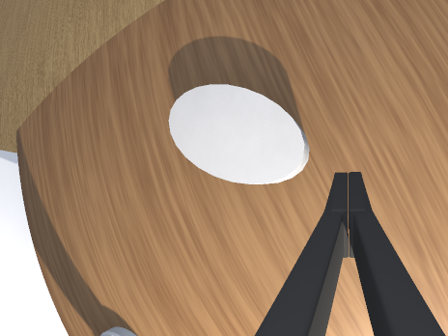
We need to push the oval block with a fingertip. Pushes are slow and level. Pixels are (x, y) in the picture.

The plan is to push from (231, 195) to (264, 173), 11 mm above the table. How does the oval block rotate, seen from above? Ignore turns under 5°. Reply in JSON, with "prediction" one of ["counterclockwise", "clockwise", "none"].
{"prediction": "counterclockwise"}
